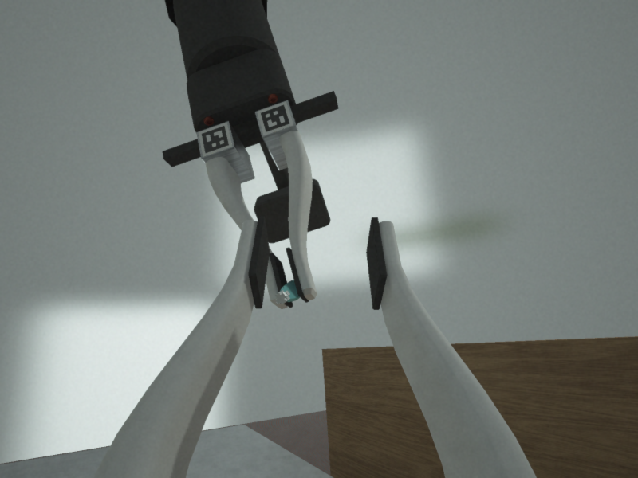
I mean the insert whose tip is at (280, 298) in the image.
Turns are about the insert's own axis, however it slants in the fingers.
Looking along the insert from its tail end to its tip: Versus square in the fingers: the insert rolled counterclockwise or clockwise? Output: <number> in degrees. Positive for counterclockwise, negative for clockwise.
-25
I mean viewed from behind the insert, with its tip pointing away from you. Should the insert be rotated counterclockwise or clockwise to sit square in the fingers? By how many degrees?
counterclockwise, 25°
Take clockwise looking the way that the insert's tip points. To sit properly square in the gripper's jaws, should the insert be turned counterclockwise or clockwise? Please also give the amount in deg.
counterclockwise, 25°
